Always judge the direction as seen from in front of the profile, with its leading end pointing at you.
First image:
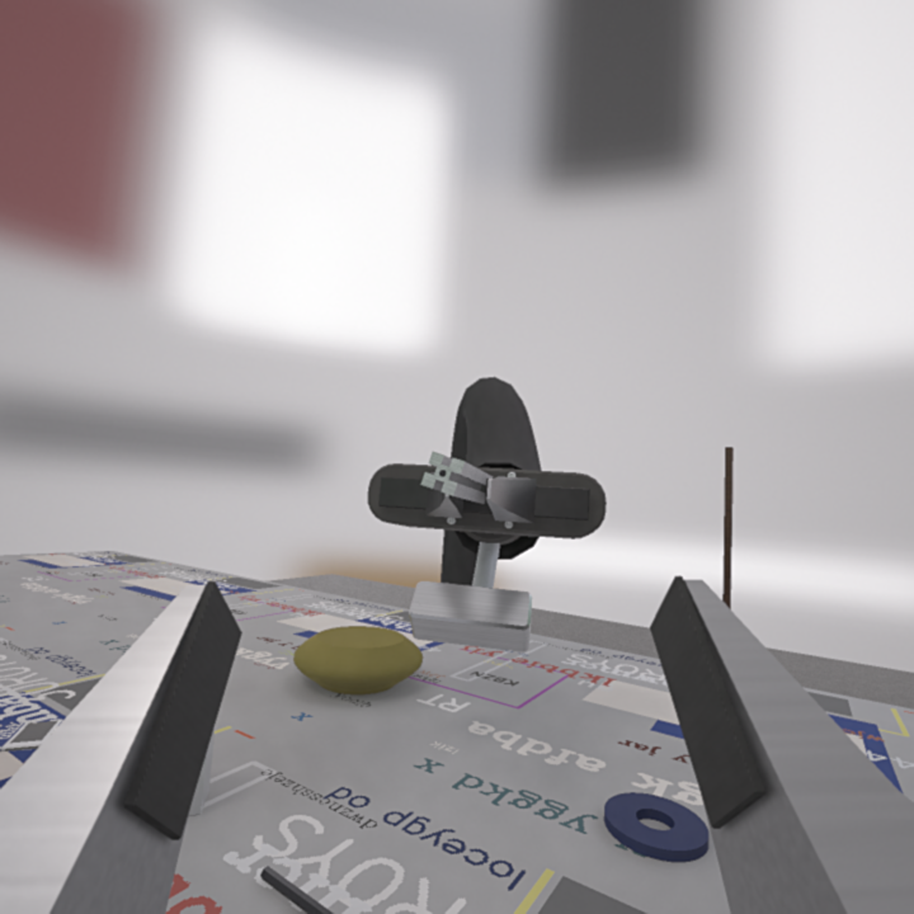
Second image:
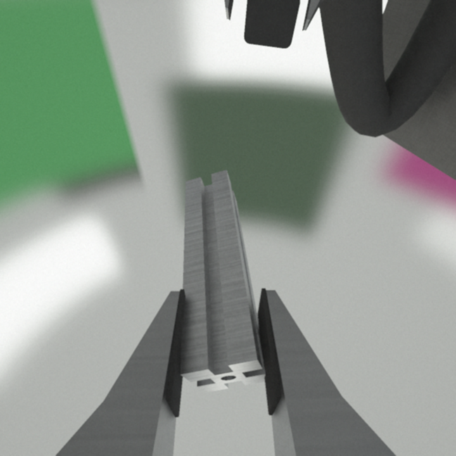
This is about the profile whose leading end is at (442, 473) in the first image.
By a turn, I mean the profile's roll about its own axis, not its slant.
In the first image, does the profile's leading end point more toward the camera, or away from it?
Toward

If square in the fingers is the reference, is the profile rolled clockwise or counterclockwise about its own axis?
Clockwise
